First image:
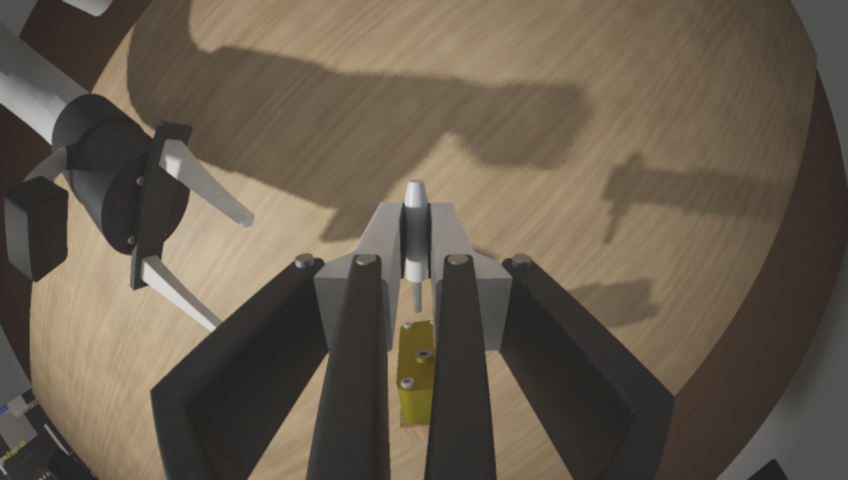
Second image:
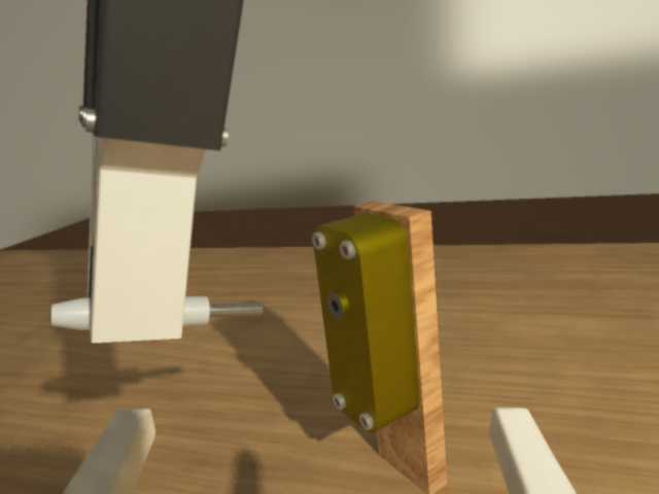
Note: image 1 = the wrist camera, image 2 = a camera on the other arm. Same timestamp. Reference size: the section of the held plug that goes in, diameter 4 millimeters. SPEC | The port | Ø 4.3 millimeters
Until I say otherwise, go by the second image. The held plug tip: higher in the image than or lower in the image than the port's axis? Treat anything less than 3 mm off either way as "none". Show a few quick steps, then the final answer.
Tip at [262, 308], port at [334, 306]
Gap along the axis ≈ 26.5 mm
Pushed straight in, it lands at [331, 284]
Its miss has a component of 21.0 px toward the top of the picture
Scale that way ≈ 2.93 px/mm
Offset = 21.0 / 2.93 = 7.2 mm
So: higher
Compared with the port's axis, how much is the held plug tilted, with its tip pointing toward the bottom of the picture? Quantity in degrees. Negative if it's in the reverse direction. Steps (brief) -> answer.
Tip at [262, 308]
50 mm back along its center line: [88, 314]
If it were straight, that would be at [96, 367]
The difference has a component of 53.0 px toward the top of the picture
At about 3.71 px/mm, that's 53.0 / 3.71 = 14.3 mm
Its tail end leans asin(14.3 / 50) = 17° that way, so its tip points toward the bottom of the picture
So: +17
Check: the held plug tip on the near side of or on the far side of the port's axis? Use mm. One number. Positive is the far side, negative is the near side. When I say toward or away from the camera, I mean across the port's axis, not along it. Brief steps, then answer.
The second image: tip at [262, 308], port at [334, 306]
The first image: tip at [417, 311], port at [424, 353]
Let g be the gap along the axis, d the offset away from the second image's camera, and s the offset downward in the second image
s ≈ -7.2 mm
In the second image it looks 21.6 mm out along the axis: 0.88 g + 0.48 d + 0.01 s = 21.6
In the first image it looks -0.1 mm across the axis (right is positive): 0.92 d - 0.4 s = -0.1
Solving: g = 26.4 mm, d = -3.2 mm
So: -3.2
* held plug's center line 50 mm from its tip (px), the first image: [416, 203]
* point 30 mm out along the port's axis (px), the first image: [415, 298]
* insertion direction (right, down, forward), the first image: [0.13, 0.98, 0.13]
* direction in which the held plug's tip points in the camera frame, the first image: [0.00, 0.92, 0.38]
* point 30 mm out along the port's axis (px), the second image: [256, 335]
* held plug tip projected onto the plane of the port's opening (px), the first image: [425, 361]
